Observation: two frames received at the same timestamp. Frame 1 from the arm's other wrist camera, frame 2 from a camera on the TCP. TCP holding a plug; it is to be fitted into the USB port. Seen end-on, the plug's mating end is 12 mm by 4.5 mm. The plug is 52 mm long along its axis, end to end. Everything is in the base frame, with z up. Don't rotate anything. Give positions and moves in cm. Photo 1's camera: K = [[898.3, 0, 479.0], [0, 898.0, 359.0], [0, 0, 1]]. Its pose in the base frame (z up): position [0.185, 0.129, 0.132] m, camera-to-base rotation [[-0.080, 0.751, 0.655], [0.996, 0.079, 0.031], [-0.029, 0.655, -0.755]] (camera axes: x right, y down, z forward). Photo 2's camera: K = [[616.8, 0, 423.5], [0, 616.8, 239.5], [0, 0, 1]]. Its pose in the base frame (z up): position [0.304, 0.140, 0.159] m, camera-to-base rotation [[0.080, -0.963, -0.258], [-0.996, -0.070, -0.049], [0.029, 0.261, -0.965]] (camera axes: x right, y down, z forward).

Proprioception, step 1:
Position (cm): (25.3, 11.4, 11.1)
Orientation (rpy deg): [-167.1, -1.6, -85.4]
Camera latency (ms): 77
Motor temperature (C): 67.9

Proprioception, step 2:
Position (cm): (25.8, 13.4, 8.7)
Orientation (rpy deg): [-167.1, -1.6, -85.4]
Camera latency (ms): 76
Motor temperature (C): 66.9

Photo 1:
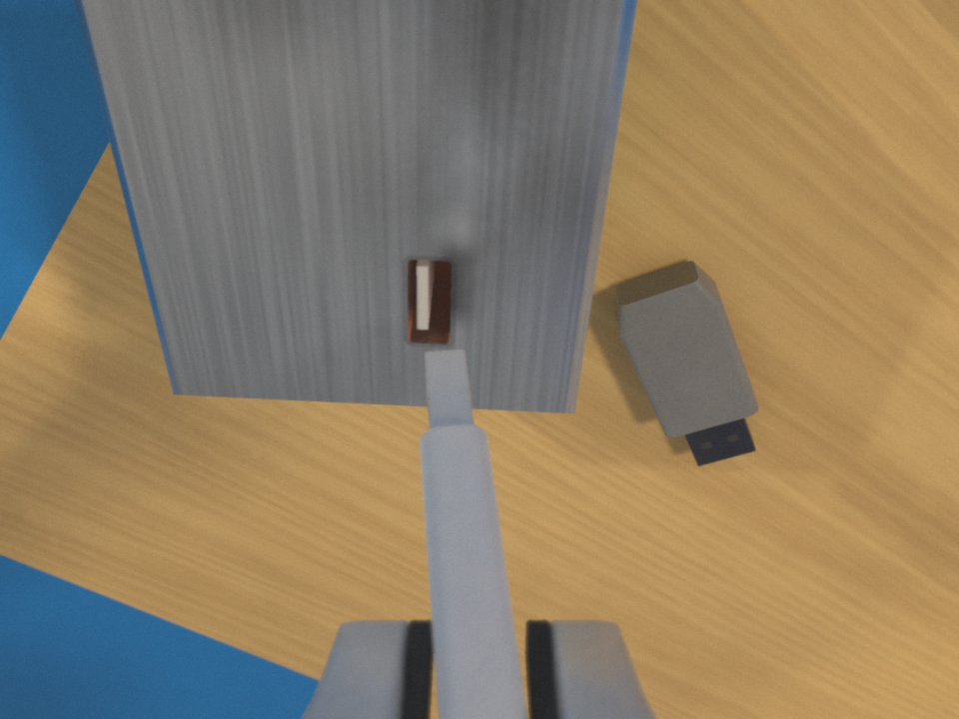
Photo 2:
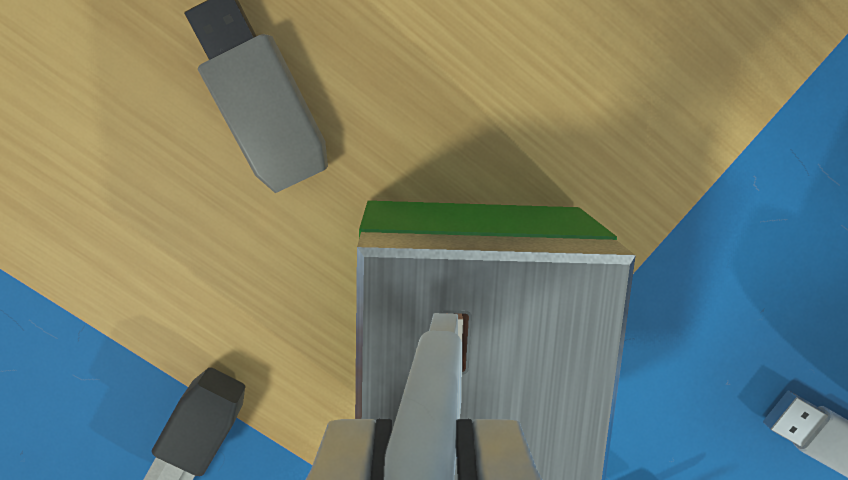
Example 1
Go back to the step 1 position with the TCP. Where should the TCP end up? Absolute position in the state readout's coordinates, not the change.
(25.3, 11.4, 11.1)
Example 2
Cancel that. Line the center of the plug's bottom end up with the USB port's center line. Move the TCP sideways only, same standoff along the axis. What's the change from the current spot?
(-0.4, -0.3, 0.0)
